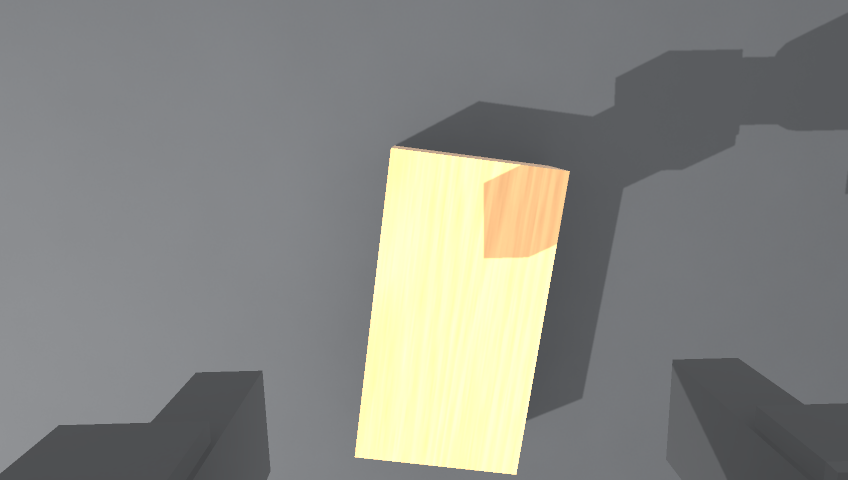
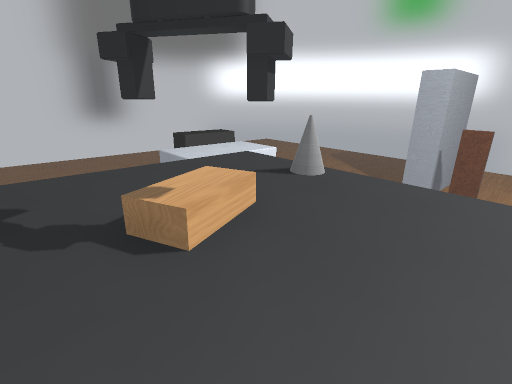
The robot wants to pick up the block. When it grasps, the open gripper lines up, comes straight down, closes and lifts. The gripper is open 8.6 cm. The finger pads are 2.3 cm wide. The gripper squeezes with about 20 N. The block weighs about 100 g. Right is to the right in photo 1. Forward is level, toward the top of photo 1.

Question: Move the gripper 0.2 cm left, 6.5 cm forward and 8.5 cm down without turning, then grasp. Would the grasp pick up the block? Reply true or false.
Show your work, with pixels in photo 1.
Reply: Open fingertips: (316, 118) and (568, 112)
Their height above the table: 0.8 cm
Way in: clear.
The fingers overlap it by 2.1 cm from their tips.
They only catch its edge, so the first finger pushes it aside.
Answer: false
